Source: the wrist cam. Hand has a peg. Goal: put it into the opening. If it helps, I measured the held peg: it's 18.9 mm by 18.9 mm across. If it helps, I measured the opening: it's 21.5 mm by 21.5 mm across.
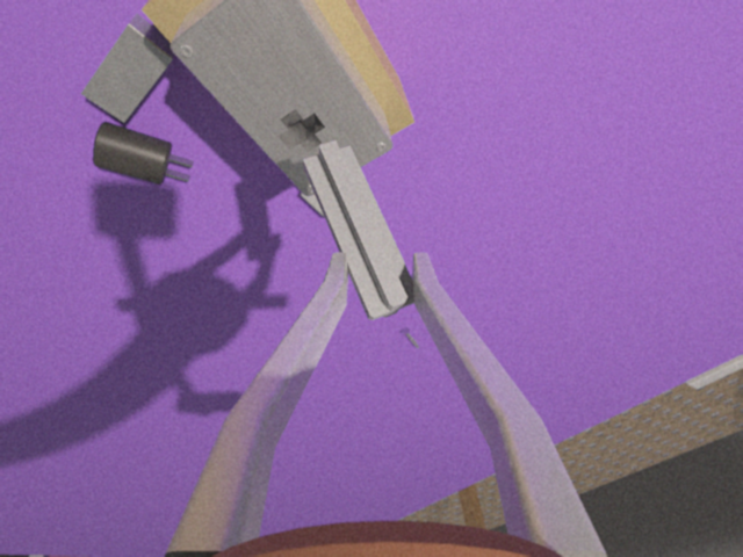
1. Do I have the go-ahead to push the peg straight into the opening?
No. Tilt the peg's tail end 19° to the left and 26° nearer to the camera, pivoting on its leading end. Roll it 31° anticlockwise, as seen from its tail end. Move the peg 0.0097 m to the left and 0.0170 m further from the camera. Then guide it straight in.

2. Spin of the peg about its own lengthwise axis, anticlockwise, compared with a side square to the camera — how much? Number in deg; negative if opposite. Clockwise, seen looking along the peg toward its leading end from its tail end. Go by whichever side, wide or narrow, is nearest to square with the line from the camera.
-14
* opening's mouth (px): x=301, y=131
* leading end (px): x=325, y=154
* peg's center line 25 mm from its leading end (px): x=350, y=210
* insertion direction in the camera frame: [-0.11, -0.72, 0.68]
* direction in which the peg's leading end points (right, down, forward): [-0.39, -0.89, 0.24]
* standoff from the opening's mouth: 0.0477 m
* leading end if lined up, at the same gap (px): x=302, y=191
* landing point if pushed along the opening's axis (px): x=321, y=97
